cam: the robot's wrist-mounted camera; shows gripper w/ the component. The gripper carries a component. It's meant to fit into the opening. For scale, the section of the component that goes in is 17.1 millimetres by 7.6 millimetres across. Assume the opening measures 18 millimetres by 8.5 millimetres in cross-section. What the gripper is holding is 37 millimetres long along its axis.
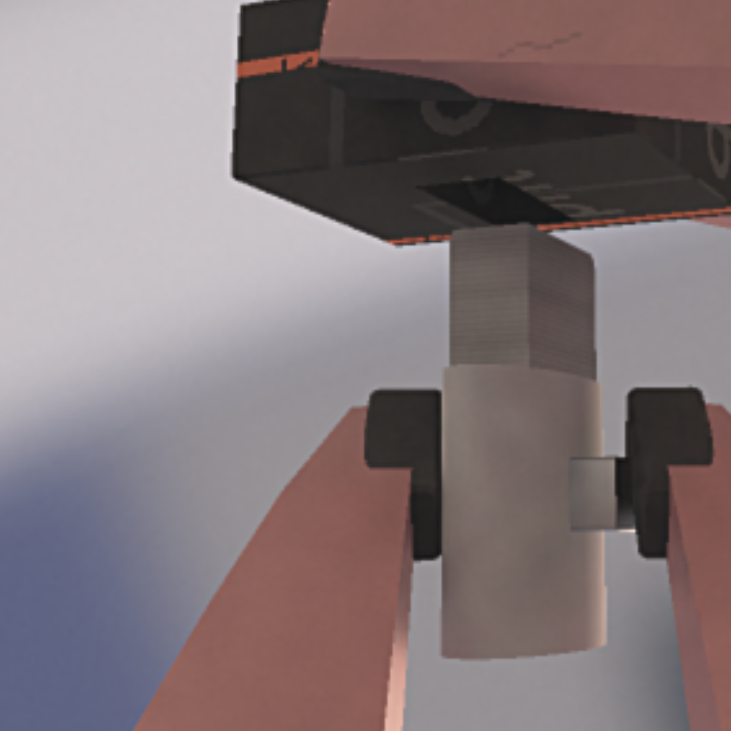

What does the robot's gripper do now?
Shift the component 2.4 mm to the left and 0.8 mm toward the viewer. Then push it straight in.

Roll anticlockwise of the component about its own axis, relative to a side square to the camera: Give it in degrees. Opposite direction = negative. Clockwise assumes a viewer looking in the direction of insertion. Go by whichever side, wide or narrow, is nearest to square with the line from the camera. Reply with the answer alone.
22

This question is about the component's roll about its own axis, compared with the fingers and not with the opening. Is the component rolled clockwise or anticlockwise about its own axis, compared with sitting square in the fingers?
Anticlockwise
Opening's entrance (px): [499, 204]
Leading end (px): [525, 242]
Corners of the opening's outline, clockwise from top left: [414, 186], [499, 177], [578, 221], [499, 228]
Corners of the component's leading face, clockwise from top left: [453, 229], [527, 223], [591, 254], [523, 259]
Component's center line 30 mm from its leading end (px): [527, 570]
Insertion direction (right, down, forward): [0.01, -0.97, 0.24]
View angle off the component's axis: 79°
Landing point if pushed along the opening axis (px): [525, 207]
